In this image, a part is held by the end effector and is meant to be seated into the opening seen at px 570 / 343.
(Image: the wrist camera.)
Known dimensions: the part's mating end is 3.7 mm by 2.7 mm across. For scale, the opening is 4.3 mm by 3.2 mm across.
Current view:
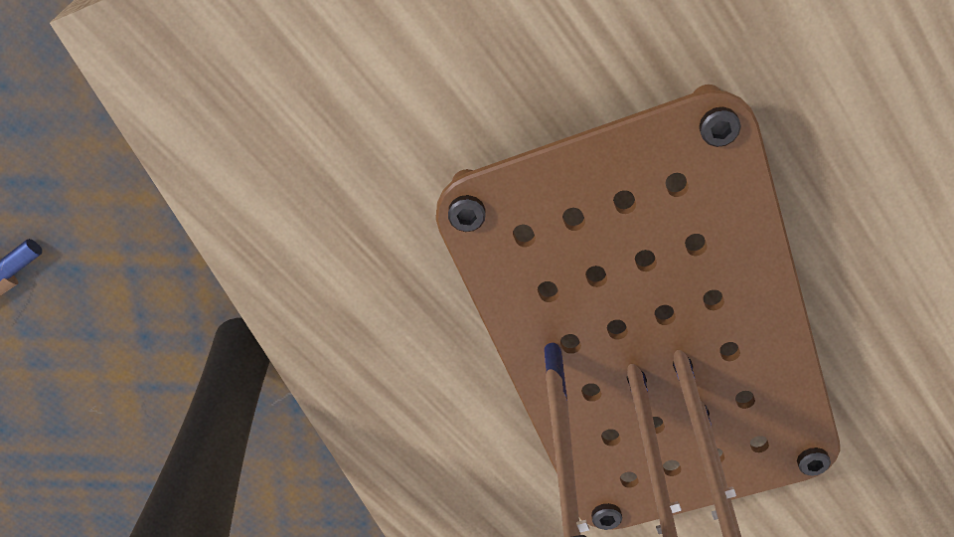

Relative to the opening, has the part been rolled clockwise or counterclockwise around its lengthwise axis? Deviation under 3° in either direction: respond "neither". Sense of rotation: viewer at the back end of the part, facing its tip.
neither

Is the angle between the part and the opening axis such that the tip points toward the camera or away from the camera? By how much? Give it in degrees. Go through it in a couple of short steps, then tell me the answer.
If it were straight, the part would be seen about 39° from end-on
It's seen about 38° from end-on
Its back end leans 39 - 38 = 1° toward the camera, so its tip points away from the camera
Final answer: away, 1°

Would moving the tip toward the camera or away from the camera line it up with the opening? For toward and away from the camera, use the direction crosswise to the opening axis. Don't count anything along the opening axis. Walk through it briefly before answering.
Tip at (552, 350), opening at (570, 343)
Gap along the axis ≈ 0.3 mm
Pushed straight in, it lands at (552, 349)
Its miss has a component of 3.7 px away from the camera
Scale that way ≈ 4.64 px/mm
Offset = 3.7 / 4.64 = 0.8 mm
Final answer: toward

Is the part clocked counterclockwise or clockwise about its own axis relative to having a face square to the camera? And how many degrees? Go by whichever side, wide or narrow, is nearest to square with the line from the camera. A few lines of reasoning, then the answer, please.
Across its tip, its midline runs from (545, 353) to (560, 348)
Square to the camera, that would run from (545, 351) to (560, 350)
So it's rolled about 14° counterclockwise
Final answer: counterclockwise, 14°
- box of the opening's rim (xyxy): [560, 334, 581, 353]
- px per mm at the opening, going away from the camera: 4.7
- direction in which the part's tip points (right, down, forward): [0.00, -0.55, 0.83]
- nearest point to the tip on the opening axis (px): (570, 345)
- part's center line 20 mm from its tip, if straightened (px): (561, 432)
